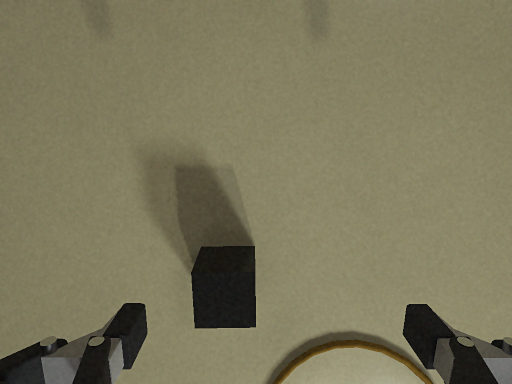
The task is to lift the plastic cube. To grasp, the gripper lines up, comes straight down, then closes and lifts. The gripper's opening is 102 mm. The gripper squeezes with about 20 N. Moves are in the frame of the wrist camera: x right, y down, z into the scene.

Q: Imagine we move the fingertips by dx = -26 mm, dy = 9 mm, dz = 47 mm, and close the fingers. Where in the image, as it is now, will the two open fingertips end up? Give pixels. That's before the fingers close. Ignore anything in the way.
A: (129, 300) and (317, 301)

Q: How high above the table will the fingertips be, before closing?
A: 37 mm

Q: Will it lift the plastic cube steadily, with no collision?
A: No.

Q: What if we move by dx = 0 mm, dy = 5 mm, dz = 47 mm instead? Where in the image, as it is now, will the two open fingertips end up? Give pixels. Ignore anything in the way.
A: (176, 293) and (364, 294)

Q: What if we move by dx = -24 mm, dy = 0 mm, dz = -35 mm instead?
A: (20, 367) and (376, 367)

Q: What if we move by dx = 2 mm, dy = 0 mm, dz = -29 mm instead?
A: (121, 357) and (455, 357)

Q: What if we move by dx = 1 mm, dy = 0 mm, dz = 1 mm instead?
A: (150, 318) and (406, 319)

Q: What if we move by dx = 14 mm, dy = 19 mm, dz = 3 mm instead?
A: (184, 362) and (434, 362)
